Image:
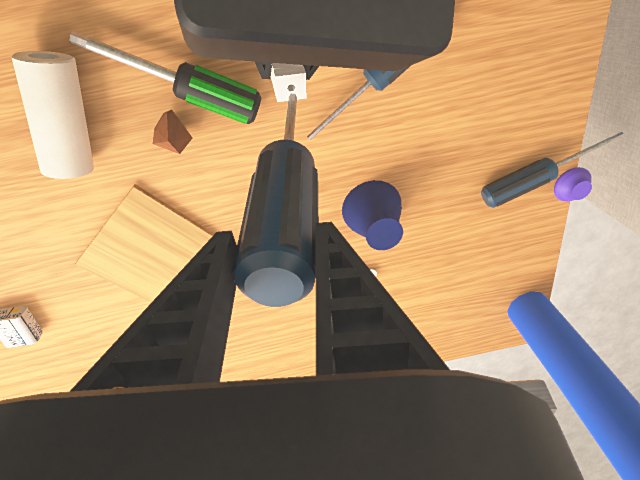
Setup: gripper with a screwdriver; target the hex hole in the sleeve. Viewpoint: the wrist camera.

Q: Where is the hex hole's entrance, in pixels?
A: (291,87)
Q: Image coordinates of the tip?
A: (292,96)
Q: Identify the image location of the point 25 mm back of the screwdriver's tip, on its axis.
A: (290,119)
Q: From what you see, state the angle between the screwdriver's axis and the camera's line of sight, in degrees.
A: 22
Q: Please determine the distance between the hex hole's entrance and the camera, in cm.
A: 21.9 cm
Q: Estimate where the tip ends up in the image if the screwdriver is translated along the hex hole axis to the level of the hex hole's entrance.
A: (289,85)
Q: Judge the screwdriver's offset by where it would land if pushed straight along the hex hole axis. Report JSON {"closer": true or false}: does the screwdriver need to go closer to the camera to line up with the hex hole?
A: {"closer": false}
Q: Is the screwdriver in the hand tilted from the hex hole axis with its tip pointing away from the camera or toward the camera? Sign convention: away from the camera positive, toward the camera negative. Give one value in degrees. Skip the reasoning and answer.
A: 17
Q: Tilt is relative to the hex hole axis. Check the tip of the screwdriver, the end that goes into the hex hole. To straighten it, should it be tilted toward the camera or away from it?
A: Toward the camera
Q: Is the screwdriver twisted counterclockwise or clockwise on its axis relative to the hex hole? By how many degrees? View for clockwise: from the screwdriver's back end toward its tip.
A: Can't tell exactly from this view: somewhere between 26° clockwise and 7° counterclockwise. A closer look or another angle would help.
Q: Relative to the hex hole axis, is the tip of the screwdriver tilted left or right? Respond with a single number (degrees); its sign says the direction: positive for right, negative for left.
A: 9
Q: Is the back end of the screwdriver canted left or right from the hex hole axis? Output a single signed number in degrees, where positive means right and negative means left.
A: -9
